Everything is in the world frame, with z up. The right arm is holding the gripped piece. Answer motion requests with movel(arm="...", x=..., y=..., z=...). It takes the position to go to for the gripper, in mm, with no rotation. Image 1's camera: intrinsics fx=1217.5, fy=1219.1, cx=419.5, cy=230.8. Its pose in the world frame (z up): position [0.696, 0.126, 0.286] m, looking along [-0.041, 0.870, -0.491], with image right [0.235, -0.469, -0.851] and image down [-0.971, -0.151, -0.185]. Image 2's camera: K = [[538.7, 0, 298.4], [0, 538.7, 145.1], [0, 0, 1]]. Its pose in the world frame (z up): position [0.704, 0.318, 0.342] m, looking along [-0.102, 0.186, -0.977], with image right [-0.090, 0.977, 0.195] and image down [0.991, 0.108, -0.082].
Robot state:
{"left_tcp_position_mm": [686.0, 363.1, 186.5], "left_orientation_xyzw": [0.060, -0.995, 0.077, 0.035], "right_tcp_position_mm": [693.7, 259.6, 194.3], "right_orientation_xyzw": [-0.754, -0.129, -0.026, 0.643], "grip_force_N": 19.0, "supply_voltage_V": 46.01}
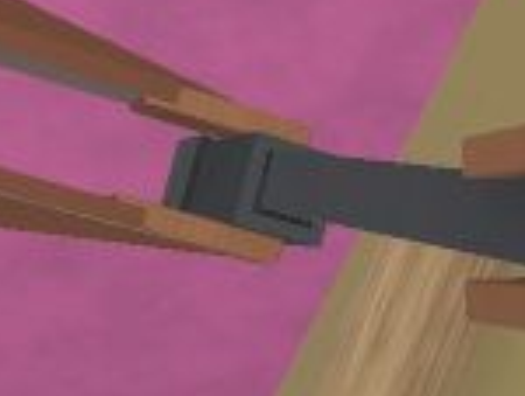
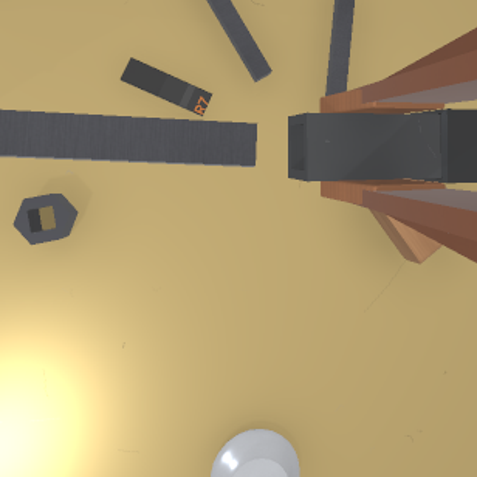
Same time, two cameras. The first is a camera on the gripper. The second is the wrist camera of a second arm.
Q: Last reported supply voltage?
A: 46.01 V
